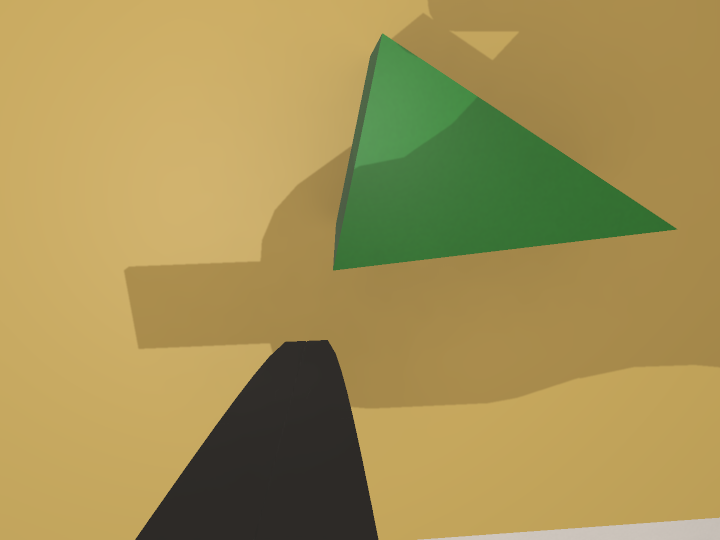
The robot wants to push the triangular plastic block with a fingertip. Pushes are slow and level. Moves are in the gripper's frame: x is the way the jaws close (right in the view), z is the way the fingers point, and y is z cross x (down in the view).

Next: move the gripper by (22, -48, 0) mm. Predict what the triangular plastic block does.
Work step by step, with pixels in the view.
The push goes from (309, 374) to (407, 147).
In the view, it goes mostly up.
The center of mass is at (446, 170). Projected to the push's height, it's at (441, 167).
The push's line passes left of the center of mass.
Pushing up, left of the center of mass, turns it clockwise.
Answer: It slides, and turns clockwise by about 50° (seen from above).
